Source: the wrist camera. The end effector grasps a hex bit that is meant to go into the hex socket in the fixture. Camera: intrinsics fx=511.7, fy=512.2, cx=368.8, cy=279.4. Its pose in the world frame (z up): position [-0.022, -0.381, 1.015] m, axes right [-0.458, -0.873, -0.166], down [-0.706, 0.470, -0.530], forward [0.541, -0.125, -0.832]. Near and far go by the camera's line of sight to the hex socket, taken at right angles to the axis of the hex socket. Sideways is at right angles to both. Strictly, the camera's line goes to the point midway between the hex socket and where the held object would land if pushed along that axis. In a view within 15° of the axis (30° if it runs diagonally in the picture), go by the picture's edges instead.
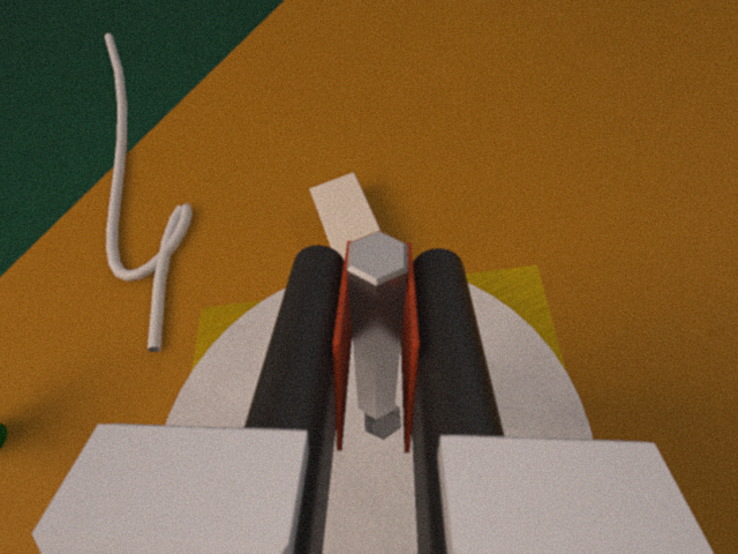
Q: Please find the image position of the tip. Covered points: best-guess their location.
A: (376, 399)

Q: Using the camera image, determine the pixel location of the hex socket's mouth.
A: (382, 418)

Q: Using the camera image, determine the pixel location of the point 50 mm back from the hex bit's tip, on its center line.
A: (377, 266)

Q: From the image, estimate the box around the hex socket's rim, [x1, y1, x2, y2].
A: [364, 399, 401, 439]

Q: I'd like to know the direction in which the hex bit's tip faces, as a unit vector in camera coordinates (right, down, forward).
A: [0.01, 0.55, 0.83]

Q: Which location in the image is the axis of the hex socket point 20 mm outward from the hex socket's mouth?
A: (367, 388)

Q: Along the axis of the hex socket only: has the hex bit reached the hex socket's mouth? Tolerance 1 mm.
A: No

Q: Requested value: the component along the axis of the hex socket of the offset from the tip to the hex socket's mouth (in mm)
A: 10.6 mm

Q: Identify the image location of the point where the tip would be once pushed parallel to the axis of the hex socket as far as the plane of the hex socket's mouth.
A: (383, 415)

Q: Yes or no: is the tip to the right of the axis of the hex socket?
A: Yes

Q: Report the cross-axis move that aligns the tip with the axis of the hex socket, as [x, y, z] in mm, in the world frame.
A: [-0.6, 0.7, 0.0]

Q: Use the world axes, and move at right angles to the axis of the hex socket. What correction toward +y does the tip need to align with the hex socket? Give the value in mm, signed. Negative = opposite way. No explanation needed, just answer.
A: 0.7

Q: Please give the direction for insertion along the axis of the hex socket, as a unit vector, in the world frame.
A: [0.00, 0.00, -1.00]

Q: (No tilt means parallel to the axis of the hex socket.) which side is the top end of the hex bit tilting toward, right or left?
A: right

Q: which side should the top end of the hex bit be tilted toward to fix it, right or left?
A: left

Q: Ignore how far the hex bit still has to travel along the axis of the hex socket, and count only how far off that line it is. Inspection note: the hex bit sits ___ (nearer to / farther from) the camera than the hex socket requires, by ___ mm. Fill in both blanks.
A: Farther from, 0.7 mm

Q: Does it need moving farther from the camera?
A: No.

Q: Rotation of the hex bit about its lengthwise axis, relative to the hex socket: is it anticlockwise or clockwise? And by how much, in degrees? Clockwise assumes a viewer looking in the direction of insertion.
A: Clockwise, 5.0 deg

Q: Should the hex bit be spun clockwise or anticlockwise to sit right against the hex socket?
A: anticlockwise
